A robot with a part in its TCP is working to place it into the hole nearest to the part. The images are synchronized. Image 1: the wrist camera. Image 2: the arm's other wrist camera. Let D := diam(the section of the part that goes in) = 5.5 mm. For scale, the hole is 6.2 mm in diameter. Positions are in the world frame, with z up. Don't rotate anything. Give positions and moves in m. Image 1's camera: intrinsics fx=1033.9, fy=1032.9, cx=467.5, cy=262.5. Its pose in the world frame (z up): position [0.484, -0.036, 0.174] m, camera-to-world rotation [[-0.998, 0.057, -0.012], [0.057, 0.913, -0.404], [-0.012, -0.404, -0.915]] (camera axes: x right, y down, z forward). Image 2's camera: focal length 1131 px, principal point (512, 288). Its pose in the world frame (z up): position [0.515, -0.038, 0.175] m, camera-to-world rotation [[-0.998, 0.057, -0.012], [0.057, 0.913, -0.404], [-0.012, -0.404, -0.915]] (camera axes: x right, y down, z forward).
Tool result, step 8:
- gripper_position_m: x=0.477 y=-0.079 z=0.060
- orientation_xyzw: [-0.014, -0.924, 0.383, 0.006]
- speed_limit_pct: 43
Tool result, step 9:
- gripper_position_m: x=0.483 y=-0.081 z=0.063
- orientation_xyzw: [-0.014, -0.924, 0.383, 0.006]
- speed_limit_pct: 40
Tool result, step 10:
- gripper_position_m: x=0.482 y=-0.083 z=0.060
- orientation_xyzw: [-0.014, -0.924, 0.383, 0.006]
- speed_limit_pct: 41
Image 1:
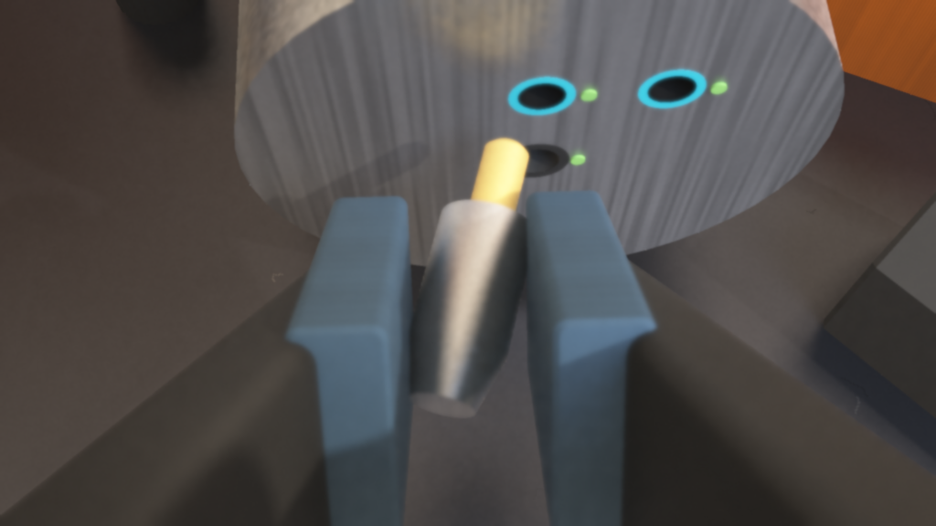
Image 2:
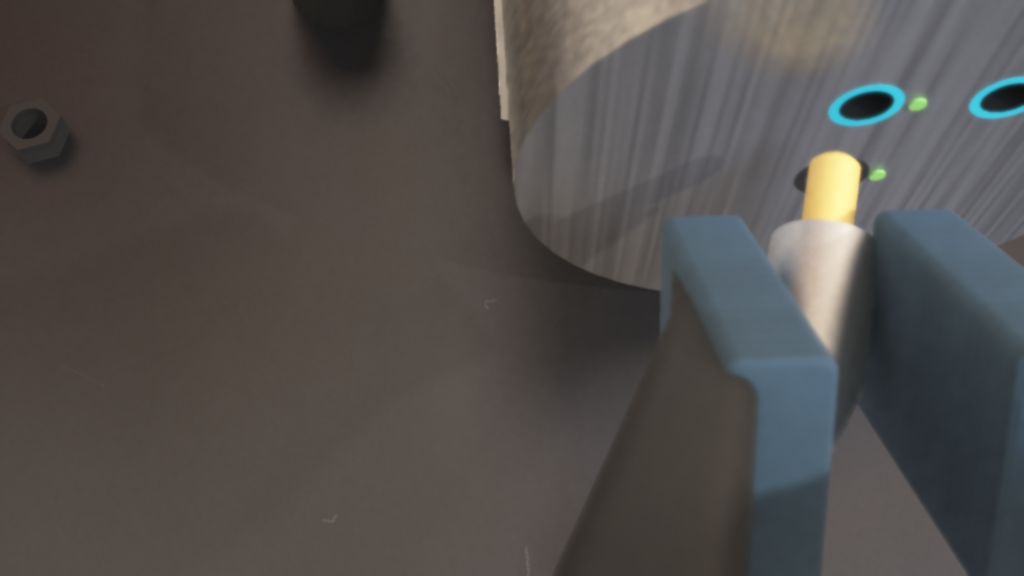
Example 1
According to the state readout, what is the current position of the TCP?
x=0.482 y=-0.083 z=0.060

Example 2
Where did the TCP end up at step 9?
x=0.483 y=-0.081 z=0.063

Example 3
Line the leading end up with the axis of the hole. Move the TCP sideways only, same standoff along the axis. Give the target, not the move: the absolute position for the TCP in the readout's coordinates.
x=0.477 y=-0.083 z=0.060
